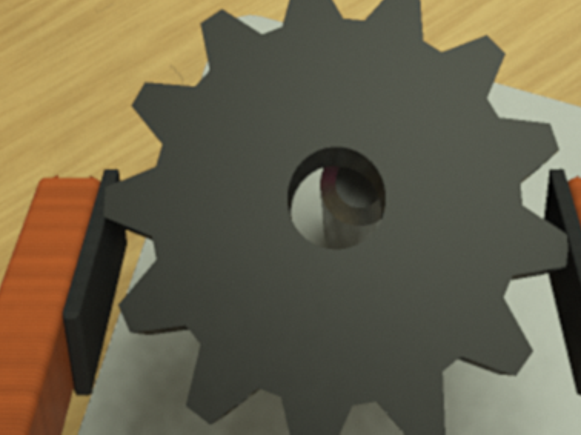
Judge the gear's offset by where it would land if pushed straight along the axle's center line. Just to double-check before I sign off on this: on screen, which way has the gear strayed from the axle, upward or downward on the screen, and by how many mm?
Downward, 4.4 mm
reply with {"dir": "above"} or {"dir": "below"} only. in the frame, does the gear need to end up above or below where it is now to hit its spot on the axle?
{"dir": "above"}
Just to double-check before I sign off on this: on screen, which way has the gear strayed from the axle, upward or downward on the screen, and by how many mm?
Downward, 4.4 mm
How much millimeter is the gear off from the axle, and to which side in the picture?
3.0 mm to the left
